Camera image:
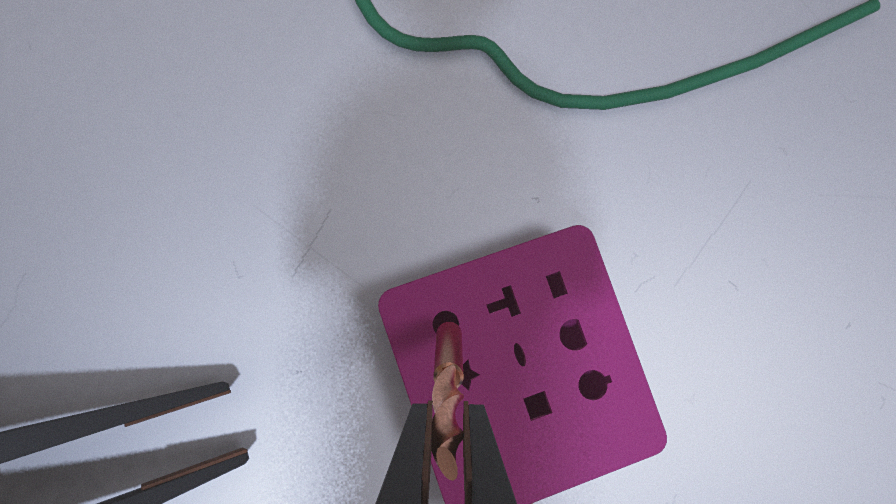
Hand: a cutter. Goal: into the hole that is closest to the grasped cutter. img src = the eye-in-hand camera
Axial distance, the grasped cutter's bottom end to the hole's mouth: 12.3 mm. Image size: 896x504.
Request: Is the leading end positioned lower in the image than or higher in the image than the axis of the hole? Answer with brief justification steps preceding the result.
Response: Leading end at (449, 333), hole at (445, 324)
Gap along the axis ≈ 12.3 mm
Pushed straight in, it lands at (446, 332)
Its miss has a component of 8.5 px down in the image
Scale that way ≈ 2.94 px/mm
Offset = 8.5 / 2.94 = 2.9 mm
Answer: Lower

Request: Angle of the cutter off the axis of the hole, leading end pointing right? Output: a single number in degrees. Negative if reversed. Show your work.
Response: Leading end at (449, 333)
50 mm back along its center line: (448, 397)
If it were straight, that would be at (465, 336)
The difference has a component of 16.7 px left
At about 3.93 px/mm, that's 16.7 / 3.93 = 4.2 mm
Its rear end leans asin(4.2 / 50) = 5° that way, so its leading end points right
Answer: 5

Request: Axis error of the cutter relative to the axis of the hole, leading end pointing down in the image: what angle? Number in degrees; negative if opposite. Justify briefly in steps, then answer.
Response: Leading end at (449, 333)
50 mm back along its center line: (448, 397)
If it were straight, that would be at (465, 336)
The difference has a component of 62.2 px down in the image
At about 4.0 px/mm, that's 62.2 / 4.0 = 15.6 mm
Its rear end leans asin(15.6 / 50) = 18° that way, so its leading end points up in the image
Answer: -18

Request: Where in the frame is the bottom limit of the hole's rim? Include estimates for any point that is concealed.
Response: (445, 337)

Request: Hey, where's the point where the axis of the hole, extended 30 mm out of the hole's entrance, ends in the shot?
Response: (453, 324)

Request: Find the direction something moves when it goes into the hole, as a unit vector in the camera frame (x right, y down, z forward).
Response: [-0.08, 0.10, 0.99]

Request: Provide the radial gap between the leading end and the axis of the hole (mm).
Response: 2.9 mm
